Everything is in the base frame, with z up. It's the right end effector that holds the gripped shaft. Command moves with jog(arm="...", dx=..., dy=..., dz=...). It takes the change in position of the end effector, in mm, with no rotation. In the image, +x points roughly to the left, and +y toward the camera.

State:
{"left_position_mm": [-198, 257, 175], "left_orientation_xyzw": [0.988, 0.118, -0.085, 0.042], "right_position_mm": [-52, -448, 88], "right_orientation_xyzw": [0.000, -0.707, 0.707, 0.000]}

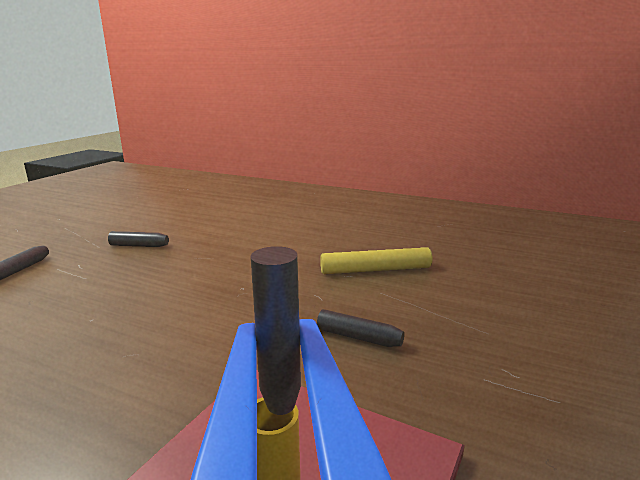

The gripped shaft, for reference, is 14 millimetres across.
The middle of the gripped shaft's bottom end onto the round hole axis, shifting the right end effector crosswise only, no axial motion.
jog(arm="right", dx=4, dy=-4, dz=0)
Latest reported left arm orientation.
[0.988, 0.118, -0.085, 0.042]
